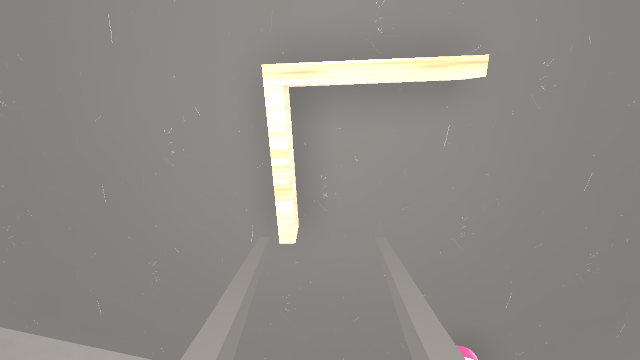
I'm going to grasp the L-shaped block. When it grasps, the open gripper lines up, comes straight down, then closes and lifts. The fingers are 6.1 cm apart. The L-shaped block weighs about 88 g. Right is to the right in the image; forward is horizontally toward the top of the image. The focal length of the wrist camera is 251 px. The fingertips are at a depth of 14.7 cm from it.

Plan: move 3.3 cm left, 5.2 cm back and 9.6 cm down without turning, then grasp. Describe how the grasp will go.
The fingers miss it, and close on air.

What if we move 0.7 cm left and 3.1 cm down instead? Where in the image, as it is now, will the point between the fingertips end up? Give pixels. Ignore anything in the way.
(311, 215)

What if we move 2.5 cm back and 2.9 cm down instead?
(321, 249)

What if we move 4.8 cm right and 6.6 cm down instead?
(379, 197)

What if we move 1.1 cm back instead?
(321, 255)

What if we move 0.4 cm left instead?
(315, 239)

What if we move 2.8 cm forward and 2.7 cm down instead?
(322, 180)

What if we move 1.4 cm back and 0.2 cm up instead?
(321, 262)

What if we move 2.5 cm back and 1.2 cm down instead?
(321, 263)
